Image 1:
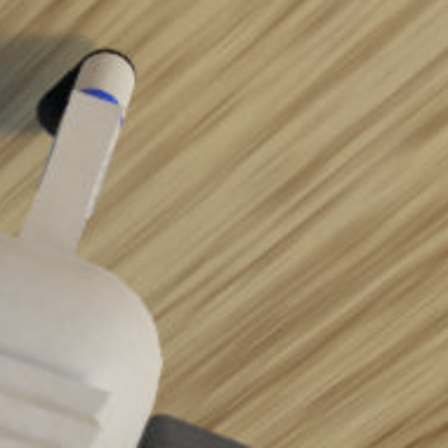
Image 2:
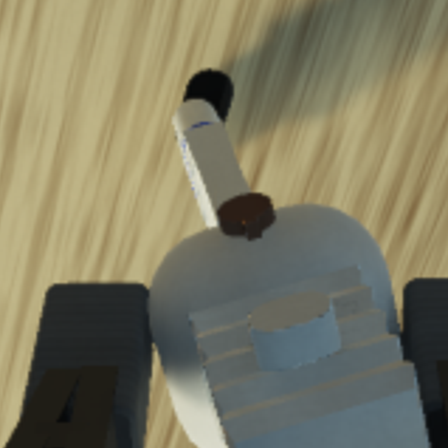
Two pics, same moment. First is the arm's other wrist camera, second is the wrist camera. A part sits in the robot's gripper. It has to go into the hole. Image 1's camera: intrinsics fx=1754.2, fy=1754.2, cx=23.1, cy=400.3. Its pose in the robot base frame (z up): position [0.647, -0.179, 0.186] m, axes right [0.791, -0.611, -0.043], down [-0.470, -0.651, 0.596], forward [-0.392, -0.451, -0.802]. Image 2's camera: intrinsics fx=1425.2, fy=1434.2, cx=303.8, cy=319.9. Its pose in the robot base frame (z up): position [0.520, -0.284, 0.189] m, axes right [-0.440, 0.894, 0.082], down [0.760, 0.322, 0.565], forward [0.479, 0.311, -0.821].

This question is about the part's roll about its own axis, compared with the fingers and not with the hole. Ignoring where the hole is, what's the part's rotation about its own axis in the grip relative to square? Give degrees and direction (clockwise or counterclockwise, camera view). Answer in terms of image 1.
12° counterclockwise

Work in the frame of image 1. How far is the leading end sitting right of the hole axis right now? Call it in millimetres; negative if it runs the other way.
1.5

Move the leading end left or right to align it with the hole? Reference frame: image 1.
left

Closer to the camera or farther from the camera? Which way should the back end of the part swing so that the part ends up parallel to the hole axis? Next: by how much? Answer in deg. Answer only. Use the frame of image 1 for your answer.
closer, 1°

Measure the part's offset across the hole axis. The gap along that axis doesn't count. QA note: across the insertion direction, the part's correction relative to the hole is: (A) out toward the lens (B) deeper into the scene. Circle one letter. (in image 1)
B

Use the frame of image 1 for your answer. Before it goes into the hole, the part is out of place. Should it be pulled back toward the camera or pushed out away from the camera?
Pushed out

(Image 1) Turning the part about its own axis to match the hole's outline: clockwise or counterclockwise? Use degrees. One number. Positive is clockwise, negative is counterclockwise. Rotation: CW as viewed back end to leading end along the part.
28

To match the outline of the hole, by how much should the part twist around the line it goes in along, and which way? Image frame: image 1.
Clockwise, 28°.

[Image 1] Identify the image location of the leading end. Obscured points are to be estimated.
(99, 101)

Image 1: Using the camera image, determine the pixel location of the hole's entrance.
(85, 95)

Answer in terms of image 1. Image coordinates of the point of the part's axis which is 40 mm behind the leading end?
(23, 315)

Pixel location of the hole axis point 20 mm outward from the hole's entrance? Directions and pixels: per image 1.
(82, 189)

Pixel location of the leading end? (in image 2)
(200, 138)

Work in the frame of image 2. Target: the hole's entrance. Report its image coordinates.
(204, 111)

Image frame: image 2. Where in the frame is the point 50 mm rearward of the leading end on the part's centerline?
(276, 329)

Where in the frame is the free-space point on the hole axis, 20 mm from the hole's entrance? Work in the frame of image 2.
(208, 185)

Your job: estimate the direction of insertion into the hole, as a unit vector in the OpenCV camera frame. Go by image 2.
[-0.08, -0.57, 0.82]

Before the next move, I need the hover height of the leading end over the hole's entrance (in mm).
4.1 mm

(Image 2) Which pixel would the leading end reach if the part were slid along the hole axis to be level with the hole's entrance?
(199, 124)

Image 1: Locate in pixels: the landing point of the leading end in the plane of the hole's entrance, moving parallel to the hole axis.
(100, 83)
